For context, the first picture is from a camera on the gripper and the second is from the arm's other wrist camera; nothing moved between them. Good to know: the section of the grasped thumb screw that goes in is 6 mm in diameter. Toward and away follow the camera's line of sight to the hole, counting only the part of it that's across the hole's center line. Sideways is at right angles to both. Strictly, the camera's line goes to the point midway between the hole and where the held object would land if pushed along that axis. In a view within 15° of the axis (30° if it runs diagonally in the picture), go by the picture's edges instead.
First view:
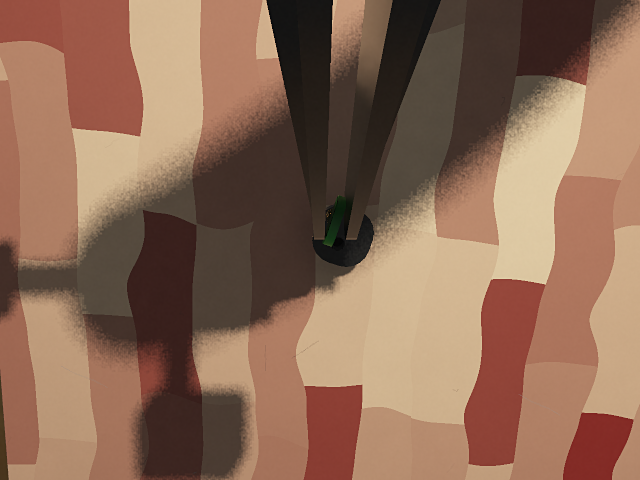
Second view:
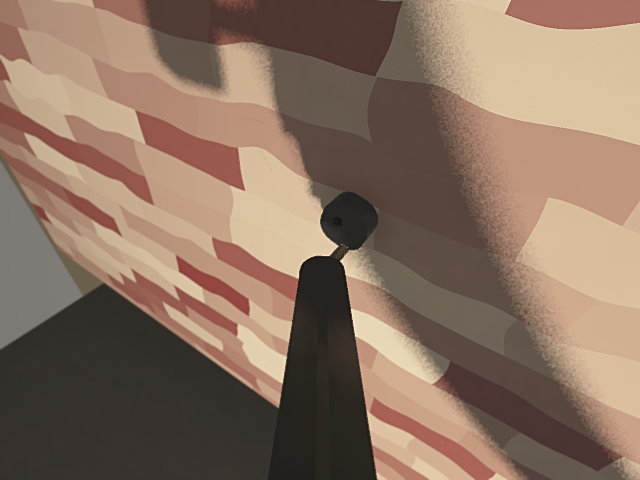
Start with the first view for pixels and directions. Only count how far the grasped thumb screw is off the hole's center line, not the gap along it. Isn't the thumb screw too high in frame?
Yes

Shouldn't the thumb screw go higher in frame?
No

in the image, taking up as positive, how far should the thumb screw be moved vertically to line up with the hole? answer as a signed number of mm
-16.9 mm

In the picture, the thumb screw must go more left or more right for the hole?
More right
